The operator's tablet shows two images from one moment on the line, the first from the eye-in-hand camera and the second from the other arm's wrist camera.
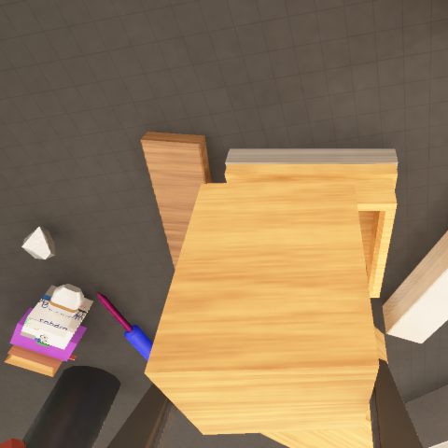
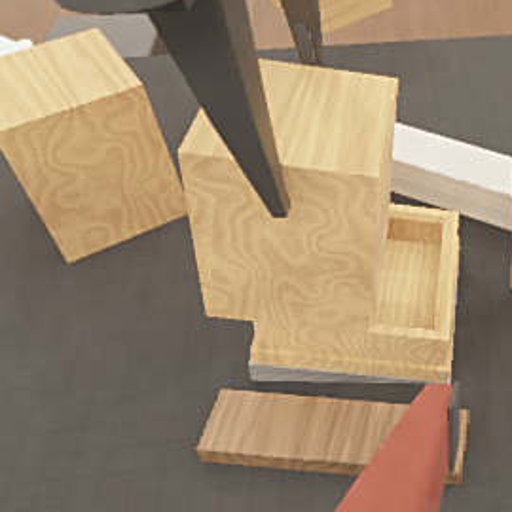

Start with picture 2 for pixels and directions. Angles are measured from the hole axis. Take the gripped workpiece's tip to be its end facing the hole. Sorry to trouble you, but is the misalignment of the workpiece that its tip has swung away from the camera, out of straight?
No
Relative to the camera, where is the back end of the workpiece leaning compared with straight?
Away from the camera
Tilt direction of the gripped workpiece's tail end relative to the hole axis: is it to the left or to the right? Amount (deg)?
1° right
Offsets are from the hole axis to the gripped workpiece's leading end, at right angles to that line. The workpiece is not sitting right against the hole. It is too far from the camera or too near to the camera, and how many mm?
Too near to the camera, by 7.2 mm.
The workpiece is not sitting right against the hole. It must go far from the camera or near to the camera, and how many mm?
Far from the camera, by 7.2 mm.
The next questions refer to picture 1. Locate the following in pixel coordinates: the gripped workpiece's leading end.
[284, 232]
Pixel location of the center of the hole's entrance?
[312, 257]
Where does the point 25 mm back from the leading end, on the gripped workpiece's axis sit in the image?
[281, 282]
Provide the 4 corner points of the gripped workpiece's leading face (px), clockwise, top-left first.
[201, 183], [353, 179], [347, 269], [230, 272]
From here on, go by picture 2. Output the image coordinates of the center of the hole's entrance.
[365, 261]
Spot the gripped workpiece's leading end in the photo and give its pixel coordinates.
[304, 269]
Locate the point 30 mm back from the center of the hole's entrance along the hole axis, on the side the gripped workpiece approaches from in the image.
[367, 202]
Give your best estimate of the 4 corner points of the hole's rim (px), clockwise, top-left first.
[304, 202], [443, 219], [434, 326], [273, 309]
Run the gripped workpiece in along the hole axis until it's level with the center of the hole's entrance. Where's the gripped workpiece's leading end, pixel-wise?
[304, 275]
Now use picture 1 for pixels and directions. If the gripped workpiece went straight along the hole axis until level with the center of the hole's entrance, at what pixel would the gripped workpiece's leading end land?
[284, 226]
